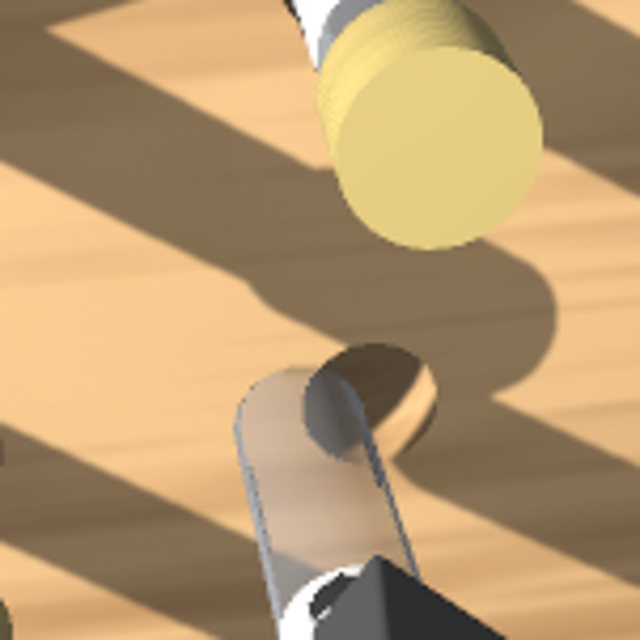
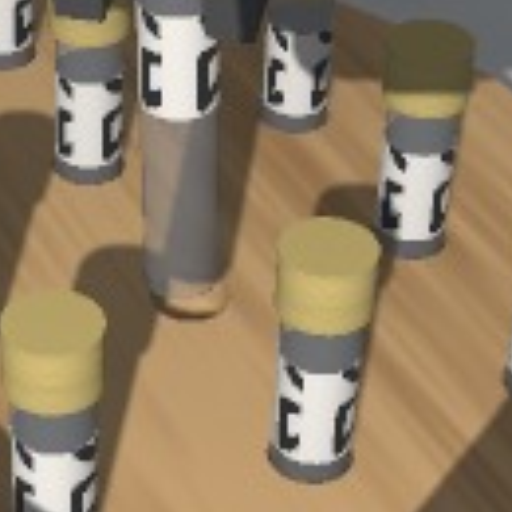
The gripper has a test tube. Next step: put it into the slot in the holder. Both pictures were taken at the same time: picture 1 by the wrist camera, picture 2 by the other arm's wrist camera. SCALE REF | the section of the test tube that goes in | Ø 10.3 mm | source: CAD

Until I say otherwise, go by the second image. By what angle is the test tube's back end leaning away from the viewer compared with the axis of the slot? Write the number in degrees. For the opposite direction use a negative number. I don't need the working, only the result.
-1
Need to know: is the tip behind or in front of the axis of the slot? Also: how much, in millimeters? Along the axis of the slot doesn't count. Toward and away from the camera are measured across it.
8.5 mm in front
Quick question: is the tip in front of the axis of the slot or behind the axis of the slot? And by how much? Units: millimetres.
8.5 mm in front
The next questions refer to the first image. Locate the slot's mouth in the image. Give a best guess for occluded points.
(370, 405)
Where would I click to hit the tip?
(298, 420)
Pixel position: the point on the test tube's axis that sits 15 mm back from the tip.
(325, 518)
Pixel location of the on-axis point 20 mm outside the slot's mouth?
(411, 536)
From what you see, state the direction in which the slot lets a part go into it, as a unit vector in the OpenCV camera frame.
[-0.16, -0.62, 0.77]
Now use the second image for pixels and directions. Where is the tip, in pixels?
(181, 279)
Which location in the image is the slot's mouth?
(189, 296)
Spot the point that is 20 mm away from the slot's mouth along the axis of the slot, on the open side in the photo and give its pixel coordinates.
(194, 182)
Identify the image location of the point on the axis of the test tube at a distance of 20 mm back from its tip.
(180, 160)
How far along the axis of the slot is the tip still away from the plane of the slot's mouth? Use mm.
9.7 mm
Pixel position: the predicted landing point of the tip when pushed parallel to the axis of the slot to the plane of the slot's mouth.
(179, 333)
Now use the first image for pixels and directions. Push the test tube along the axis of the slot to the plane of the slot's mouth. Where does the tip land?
(283, 361)
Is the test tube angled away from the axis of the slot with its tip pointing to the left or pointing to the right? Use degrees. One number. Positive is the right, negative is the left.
-1
